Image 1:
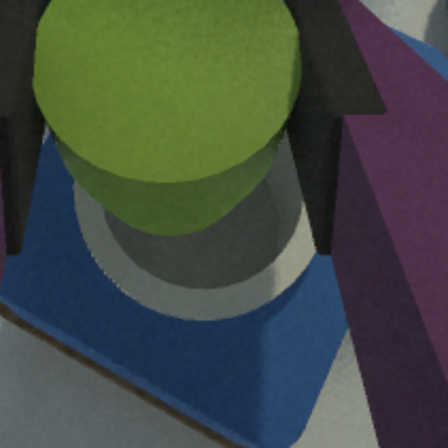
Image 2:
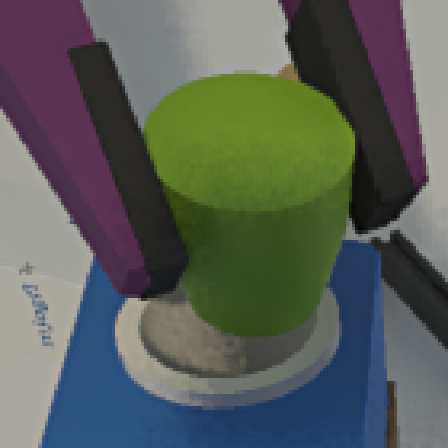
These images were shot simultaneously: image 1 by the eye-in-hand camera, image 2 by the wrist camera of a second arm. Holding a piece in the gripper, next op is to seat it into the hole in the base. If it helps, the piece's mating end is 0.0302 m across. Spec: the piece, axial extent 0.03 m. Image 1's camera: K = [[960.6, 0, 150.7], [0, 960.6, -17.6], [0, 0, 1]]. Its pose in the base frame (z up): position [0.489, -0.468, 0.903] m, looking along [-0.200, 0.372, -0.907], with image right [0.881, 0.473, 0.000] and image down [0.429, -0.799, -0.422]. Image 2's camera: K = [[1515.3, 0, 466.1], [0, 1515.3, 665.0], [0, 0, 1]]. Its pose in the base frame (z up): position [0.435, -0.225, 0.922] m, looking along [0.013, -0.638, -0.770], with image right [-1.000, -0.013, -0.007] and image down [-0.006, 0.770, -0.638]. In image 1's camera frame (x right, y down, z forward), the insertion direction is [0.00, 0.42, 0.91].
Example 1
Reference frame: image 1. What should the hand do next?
Tilt the piece's top 9° down in the image, pivoting on its leading end. Shift the piece 4.8 mm right and 2.1 mm down in the image. Then slide it straight in.
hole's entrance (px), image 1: [201, 183]
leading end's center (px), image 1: [170, 158]
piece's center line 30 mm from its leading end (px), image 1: [166, 55]
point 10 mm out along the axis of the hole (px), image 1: [205, 166]
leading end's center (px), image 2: [254, 288]
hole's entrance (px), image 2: [227, 320]
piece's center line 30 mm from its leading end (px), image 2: [249, 141]
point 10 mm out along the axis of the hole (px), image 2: [220, 271]
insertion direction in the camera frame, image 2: [0.01, 0.64, 0.77]
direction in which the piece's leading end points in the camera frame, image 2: [-0.09, 0.54, 0.84]
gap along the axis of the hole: 6.3 mm
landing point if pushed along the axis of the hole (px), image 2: [258, 319]
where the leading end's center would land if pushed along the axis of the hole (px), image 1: [169, 169]
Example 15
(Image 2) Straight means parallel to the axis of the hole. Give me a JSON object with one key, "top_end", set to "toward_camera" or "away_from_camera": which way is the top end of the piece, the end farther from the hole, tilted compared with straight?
{"top_end": "toward_camera"}
